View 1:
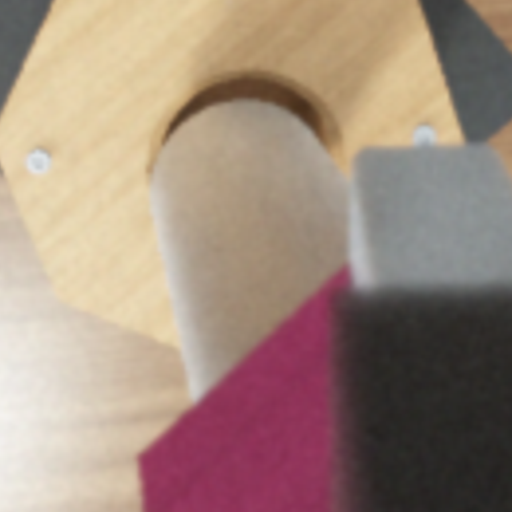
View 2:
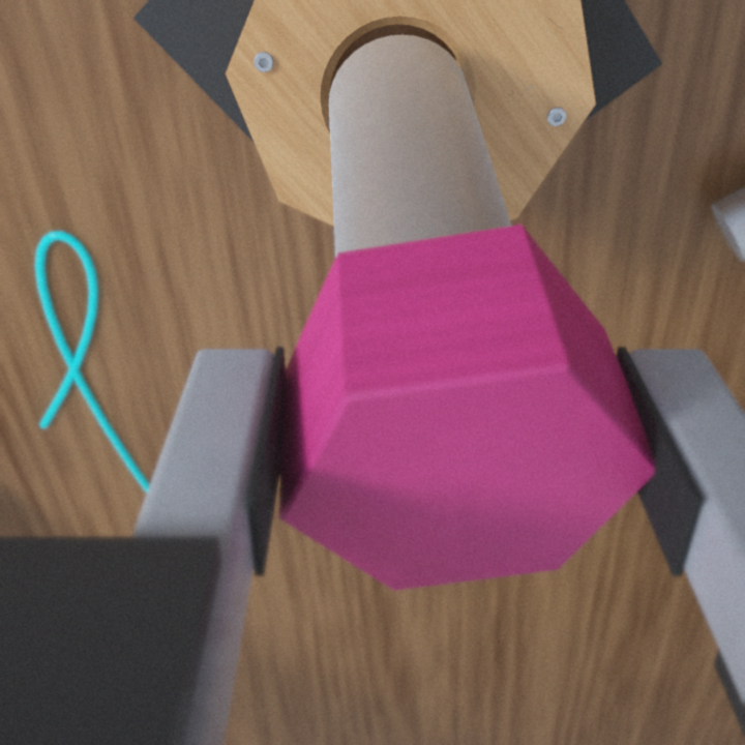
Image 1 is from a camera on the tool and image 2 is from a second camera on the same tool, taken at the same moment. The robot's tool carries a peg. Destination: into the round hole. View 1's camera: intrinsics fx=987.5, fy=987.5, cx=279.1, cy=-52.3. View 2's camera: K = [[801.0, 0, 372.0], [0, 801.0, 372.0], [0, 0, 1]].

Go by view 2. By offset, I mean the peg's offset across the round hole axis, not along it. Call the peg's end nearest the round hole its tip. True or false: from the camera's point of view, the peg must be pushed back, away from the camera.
True
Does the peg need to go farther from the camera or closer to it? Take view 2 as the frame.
Farther from the camera, by 1.5 mm.
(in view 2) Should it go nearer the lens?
No
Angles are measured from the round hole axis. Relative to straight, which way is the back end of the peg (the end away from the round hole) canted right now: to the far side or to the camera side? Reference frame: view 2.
Far side
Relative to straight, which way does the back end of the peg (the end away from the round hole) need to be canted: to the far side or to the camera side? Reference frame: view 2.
Camera side
